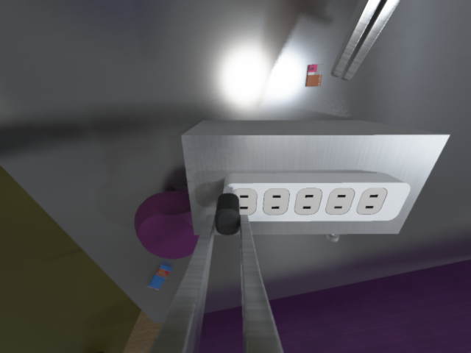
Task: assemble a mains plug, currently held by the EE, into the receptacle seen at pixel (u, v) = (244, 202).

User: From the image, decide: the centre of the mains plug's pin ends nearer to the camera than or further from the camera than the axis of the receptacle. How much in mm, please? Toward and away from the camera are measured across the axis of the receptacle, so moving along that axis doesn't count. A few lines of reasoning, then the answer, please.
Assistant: Tip at (229,193), receptacle at (244,202)
Gap along the axis ≈ 7.0 mm
Pushed straight in, it lands at (229,190)
Its miss has a component of 12.7 px nearer to the camera
Scale that way ≈ 0.92 px/mm
Offset = 12.7 / 0.92 = 13.8 mm
Answer: 13.8 mm nearer
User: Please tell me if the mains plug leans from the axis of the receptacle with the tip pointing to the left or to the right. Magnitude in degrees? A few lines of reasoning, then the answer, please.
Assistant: Tip at (229,193)
30 mm back along its center line: (227,215)
If it were straight, that would be at (228,215)
The difference has a component of 0.4 px to the left
At about 1.38 px/mm, that's 0.4 / 1.38 = 0.3 mm
Its back end leans asin(0.3 / 30) = 1° that way, so its tip points to the right
Answer: 1° right
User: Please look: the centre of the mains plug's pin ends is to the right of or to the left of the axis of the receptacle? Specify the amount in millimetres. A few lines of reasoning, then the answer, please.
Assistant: Tip at (229,193), receptacle at (244,202)
Gap along the axis ≈ 7.0 mm
Pushed straight in, it lands at (229,190)
Its miss has a component of 14.1 px to the left
Scale that way ≈ 1.07 px/mm
Offset = 14.1 / 1.07 = 13.2 mm
Answer: 13.2 mm left
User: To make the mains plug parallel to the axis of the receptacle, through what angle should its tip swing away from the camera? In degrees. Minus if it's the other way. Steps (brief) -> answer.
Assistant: Tip at (229,193)
30 mm back along its center line: (227,215)
If it were straight, that would be at (228,215)
The difference has a component of 0.1 px nearer to the camera
At about 1.13 px/mm, that's 0.1 / 1.13 = 0.1 mm
Its back end leans asin(0.1 / 30) = 0° that way
Answer: 0
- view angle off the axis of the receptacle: 33°
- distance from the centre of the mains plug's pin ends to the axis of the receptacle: 19.2 mm
